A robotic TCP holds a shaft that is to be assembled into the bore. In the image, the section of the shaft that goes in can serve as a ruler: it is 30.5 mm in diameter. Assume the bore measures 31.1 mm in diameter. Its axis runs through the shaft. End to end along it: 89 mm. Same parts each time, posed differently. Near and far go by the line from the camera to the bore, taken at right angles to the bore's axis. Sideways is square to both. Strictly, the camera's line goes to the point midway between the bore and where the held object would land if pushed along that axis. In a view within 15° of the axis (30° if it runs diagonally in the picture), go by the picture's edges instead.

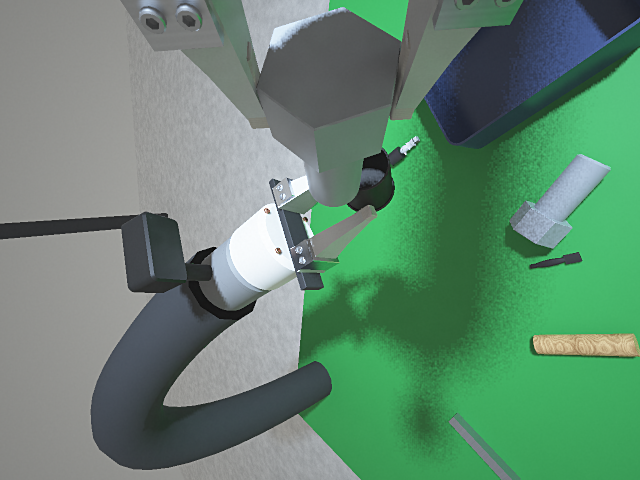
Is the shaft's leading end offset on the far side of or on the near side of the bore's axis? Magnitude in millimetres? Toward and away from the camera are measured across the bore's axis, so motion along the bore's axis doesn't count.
7.0 mm to the near side
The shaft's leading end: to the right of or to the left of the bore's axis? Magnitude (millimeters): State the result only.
19.5 mm left
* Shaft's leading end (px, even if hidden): [334, 184]
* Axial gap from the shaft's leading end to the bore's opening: 2.8 mm

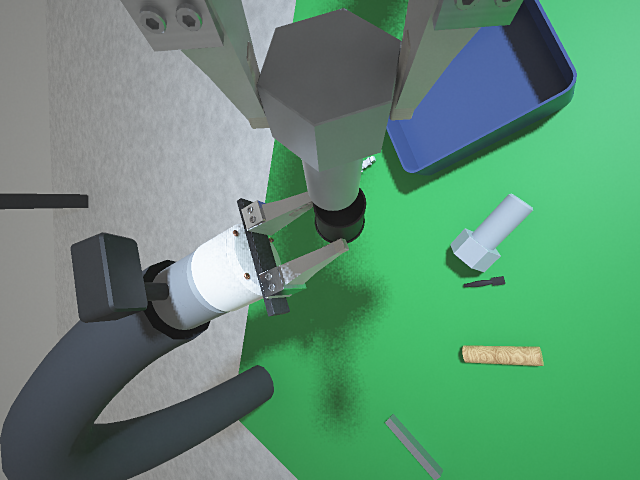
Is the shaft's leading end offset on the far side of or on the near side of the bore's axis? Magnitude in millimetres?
4.2 mm to the far side
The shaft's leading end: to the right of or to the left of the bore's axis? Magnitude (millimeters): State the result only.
3.7 mm left
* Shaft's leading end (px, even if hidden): [333, 188]
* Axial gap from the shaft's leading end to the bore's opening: 12.0 mm

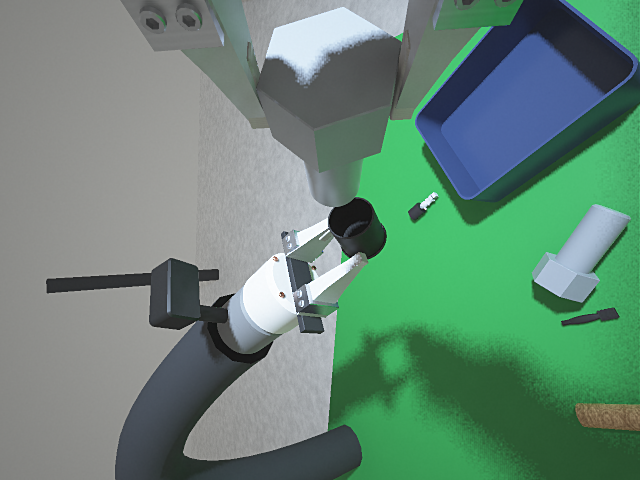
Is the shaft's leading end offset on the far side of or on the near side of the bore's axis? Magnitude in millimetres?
1.8 mm to the far side
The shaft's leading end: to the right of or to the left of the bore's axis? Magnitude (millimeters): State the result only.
1.6 mm right
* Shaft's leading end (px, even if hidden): [334, 184]
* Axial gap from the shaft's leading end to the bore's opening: 33.6 mm

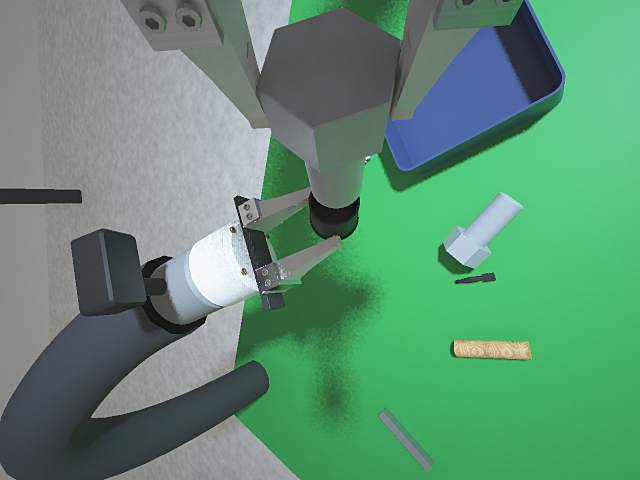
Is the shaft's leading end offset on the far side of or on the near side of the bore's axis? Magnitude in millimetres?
2.2 mm to the far side
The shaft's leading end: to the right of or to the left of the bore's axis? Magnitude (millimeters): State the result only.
1.5 mm right
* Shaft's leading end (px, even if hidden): [336, 186]
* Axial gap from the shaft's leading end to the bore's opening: 16.9 mm

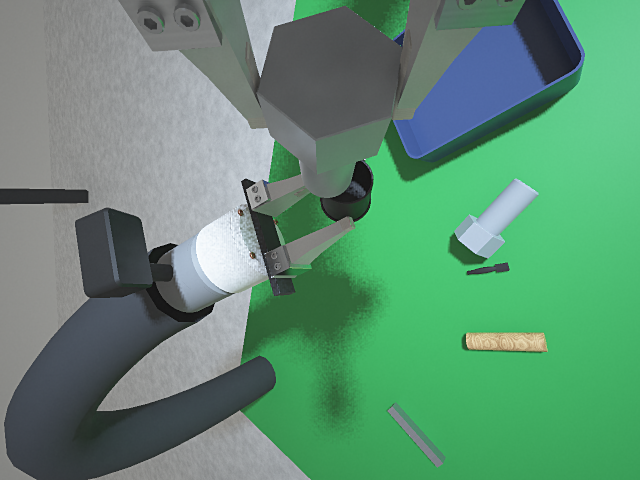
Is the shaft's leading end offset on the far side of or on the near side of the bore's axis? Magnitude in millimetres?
0.2 mm to the near side
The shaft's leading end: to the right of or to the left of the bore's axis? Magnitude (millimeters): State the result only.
12.1 mm left
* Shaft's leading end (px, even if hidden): [326, 174]
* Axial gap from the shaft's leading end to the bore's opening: 6.5 mm
